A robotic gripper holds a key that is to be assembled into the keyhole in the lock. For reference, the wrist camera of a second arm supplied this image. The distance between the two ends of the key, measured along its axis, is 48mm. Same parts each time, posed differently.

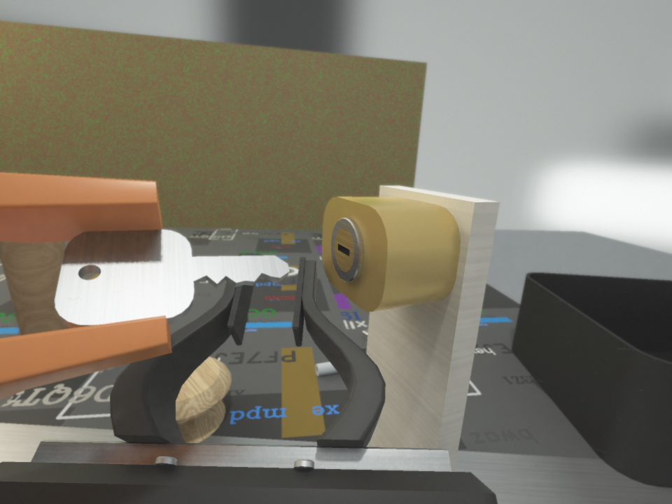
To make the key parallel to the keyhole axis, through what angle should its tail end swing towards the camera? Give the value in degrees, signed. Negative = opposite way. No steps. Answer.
-1

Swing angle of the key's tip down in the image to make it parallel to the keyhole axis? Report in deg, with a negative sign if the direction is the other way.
-3

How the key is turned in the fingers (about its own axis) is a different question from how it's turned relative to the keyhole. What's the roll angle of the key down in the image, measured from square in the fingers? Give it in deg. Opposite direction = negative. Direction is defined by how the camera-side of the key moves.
-19

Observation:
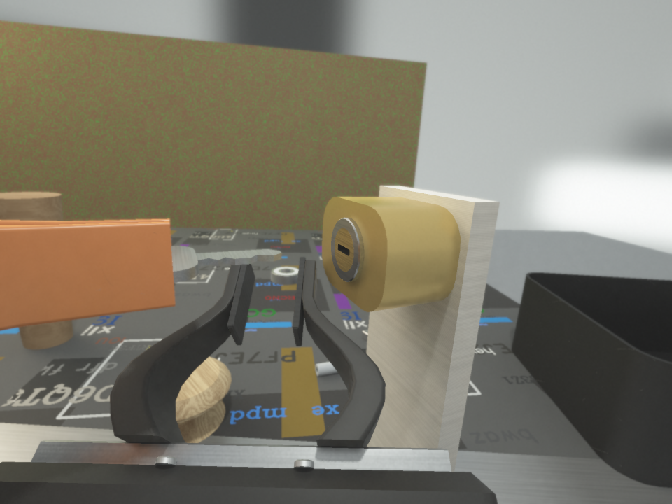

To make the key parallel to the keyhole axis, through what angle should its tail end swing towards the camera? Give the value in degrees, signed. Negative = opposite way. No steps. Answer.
0

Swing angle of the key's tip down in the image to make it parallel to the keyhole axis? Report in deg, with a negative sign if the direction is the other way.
0

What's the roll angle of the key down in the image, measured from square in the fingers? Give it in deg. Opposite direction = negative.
9

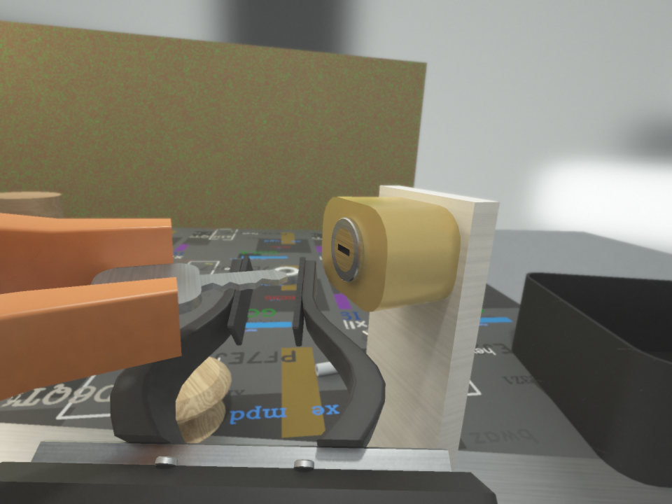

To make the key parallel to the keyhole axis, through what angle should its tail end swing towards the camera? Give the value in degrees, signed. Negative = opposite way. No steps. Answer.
2

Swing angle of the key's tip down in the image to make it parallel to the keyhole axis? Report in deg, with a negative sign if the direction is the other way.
-1

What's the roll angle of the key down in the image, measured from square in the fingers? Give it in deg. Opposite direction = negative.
-9

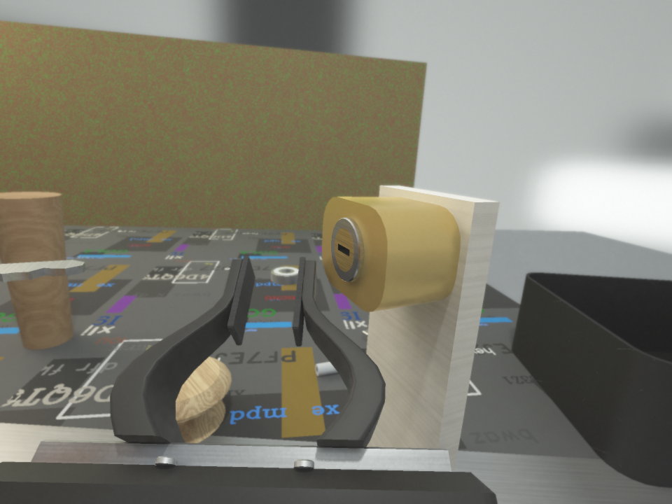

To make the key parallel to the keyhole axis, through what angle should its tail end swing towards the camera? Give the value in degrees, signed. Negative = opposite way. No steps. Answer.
0

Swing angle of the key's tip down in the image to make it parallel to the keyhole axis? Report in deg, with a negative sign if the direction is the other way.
0

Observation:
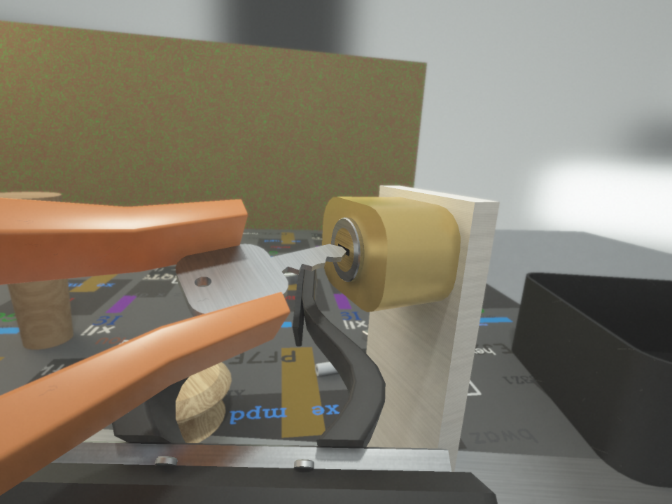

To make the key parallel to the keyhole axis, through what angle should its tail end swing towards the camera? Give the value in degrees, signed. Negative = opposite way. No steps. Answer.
-8

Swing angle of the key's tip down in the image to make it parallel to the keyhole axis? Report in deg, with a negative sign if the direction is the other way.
8

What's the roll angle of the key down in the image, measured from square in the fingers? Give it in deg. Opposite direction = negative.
-23

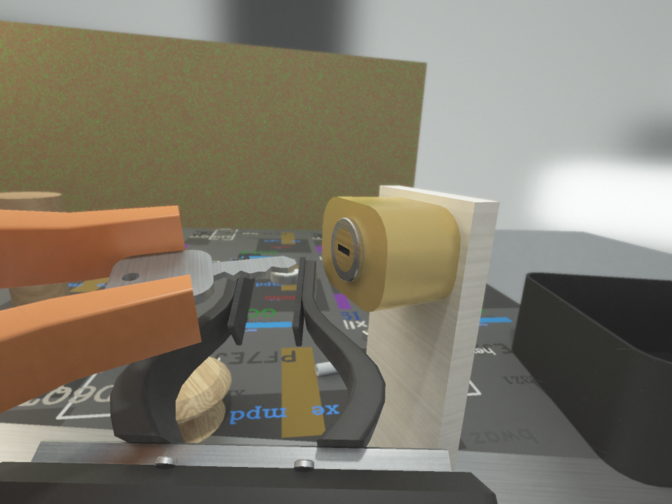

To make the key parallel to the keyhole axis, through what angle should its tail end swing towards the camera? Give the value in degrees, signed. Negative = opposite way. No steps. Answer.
5

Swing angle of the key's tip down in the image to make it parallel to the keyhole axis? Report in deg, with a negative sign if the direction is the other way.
1

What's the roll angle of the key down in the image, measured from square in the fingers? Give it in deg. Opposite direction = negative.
-11

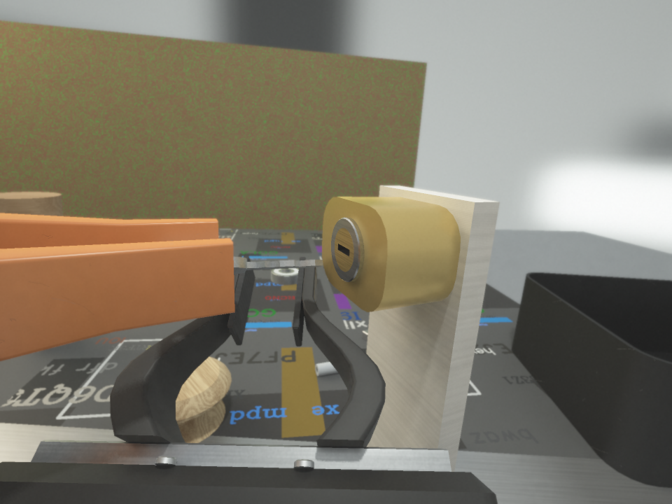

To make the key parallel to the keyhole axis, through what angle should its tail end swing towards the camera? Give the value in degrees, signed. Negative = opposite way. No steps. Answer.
7

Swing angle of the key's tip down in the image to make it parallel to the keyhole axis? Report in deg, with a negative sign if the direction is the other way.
-3

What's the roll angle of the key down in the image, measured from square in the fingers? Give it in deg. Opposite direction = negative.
-23

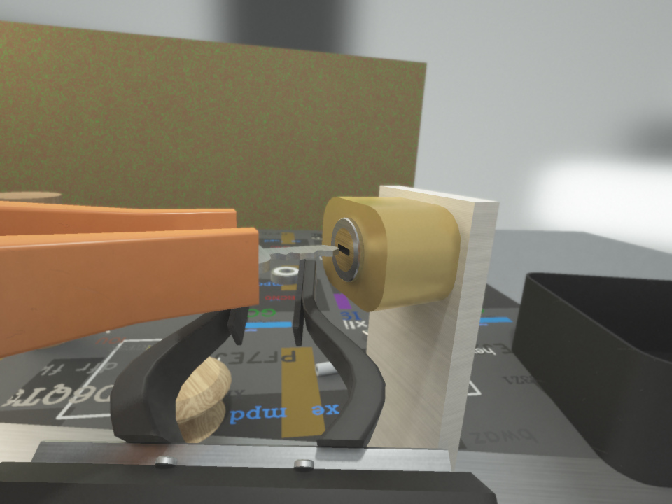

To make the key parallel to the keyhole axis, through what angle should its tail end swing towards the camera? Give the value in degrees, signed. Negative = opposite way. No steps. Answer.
0

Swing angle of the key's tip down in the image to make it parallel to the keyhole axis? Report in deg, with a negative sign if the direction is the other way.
0

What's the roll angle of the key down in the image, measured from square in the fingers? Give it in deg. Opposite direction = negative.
0
